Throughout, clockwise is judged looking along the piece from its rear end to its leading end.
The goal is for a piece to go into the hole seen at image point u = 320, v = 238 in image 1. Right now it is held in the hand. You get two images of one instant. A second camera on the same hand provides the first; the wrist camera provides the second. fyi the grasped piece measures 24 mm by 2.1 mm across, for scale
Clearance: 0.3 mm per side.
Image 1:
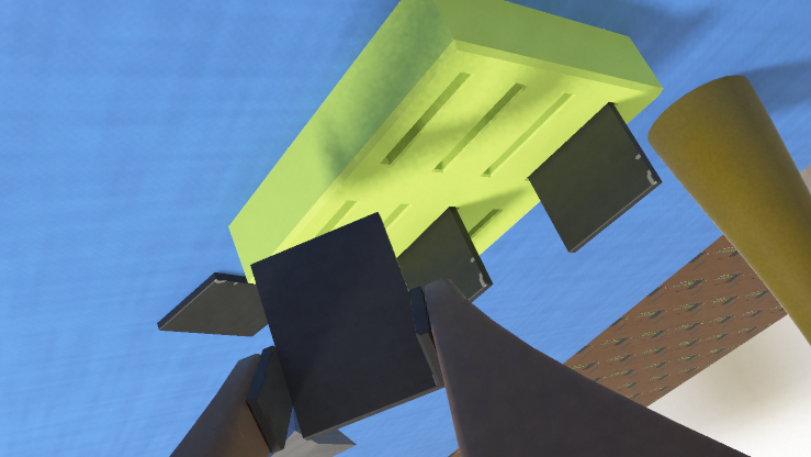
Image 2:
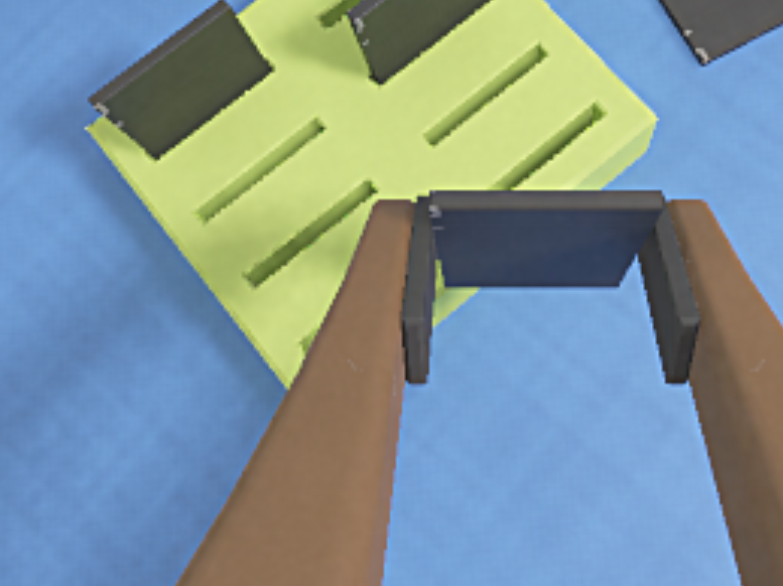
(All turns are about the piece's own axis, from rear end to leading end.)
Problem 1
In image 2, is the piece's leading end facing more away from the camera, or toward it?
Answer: away
